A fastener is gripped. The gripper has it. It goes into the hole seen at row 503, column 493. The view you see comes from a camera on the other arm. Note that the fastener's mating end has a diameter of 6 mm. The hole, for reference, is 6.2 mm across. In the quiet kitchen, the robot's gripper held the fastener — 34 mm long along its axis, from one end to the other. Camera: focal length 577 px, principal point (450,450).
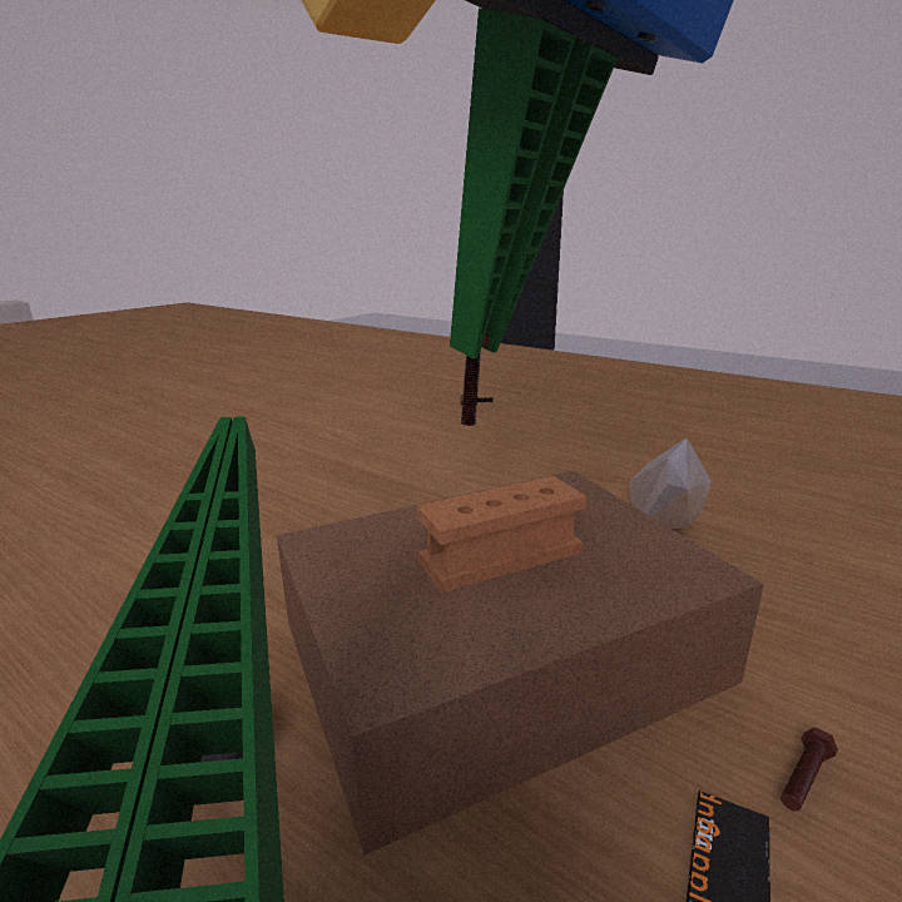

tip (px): (468,424)
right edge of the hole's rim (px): (501,503)
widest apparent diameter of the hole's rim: 16 px
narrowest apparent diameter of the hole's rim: 7 px
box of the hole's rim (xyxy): [486, 499, 501, 507]
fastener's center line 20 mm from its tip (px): (472,371)
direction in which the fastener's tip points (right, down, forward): [-0.06, 0.96, 0.27]
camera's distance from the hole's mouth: 23.0 cm
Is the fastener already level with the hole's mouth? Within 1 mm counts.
no
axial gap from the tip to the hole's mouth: 32.3 mm
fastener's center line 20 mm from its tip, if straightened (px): (468,372)
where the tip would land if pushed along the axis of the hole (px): (468,500)
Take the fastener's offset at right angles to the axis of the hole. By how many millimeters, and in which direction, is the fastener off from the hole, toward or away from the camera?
2.5 mm away from the camera
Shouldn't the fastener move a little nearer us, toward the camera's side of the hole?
Yes
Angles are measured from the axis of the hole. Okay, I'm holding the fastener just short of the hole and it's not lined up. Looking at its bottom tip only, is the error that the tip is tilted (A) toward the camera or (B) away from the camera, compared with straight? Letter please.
A
